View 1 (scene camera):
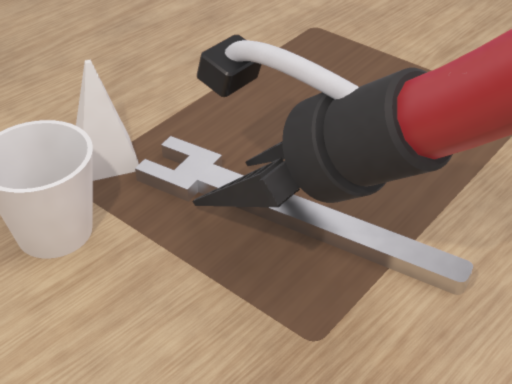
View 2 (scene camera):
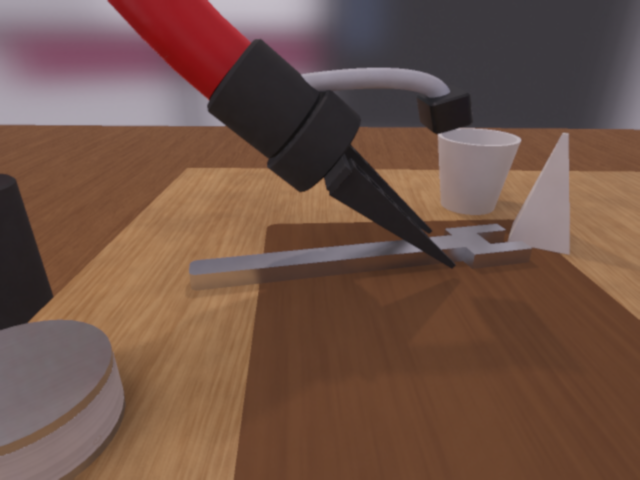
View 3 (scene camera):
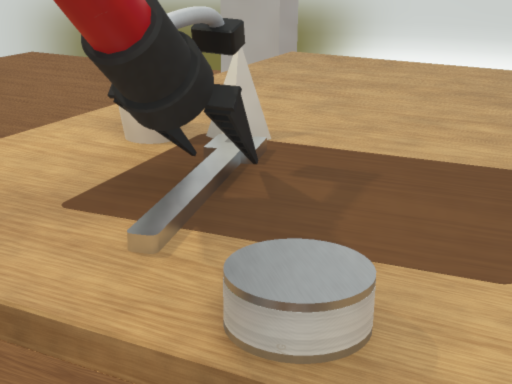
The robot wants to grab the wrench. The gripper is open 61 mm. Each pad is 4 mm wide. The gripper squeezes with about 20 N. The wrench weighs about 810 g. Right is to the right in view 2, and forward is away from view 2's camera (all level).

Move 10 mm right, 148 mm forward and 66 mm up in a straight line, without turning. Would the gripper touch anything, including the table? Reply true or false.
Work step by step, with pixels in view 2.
Path of the gripper's tip: [440, 247] to [423, 134]
Height above the table: 9 mm to 75 mm
Nothing is in the way.
Answer: false
